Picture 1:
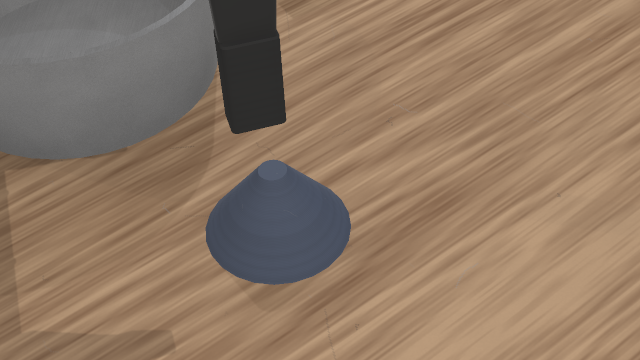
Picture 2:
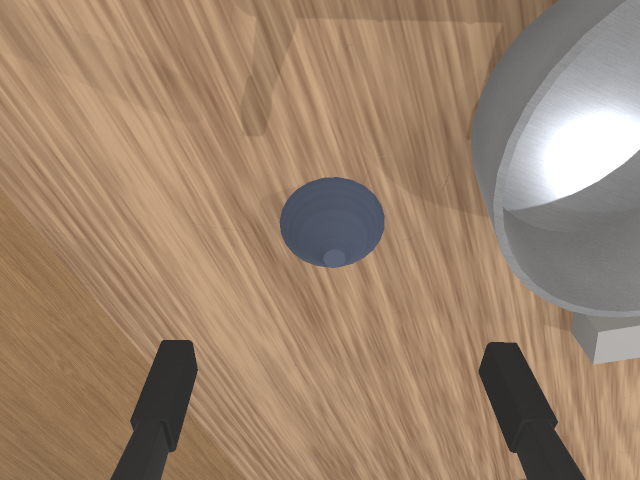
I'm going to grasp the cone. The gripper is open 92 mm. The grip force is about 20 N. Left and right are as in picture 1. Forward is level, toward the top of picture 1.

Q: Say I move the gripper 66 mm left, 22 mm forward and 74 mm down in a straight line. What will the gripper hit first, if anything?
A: Nothing
